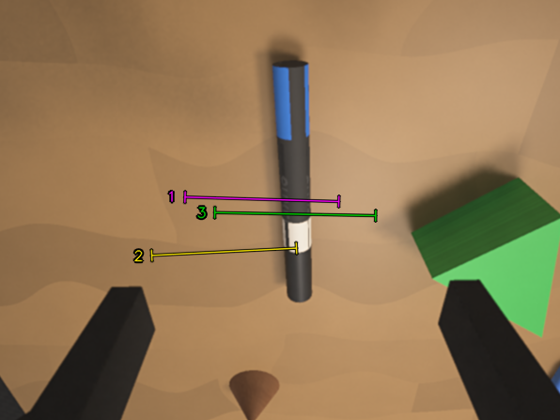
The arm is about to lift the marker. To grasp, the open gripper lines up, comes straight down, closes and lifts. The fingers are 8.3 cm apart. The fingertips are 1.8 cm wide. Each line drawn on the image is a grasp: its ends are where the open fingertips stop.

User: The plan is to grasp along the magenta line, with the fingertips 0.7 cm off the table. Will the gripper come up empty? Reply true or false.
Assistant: false
